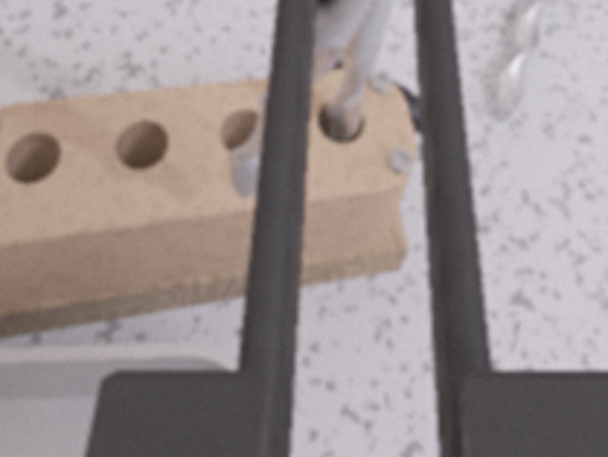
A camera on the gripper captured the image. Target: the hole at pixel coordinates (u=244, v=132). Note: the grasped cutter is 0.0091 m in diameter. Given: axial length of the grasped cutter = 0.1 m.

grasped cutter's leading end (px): (239, 178)
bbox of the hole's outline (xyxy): [219, 108, 270, 156]
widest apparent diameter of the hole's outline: 51 px
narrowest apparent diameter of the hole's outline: 47 px
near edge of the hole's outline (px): (241, 156)
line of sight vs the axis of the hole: 29.6°
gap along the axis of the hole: 13.4 mm
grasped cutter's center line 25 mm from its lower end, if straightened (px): (248, 111)
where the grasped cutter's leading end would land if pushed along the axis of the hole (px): (235, 209)
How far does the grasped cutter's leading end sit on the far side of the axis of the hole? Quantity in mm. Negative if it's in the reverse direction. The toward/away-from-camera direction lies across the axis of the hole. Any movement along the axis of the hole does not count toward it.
-17.7
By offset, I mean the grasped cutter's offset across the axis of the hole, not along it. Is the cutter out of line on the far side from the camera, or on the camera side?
On the camera side, 17.7 mm.
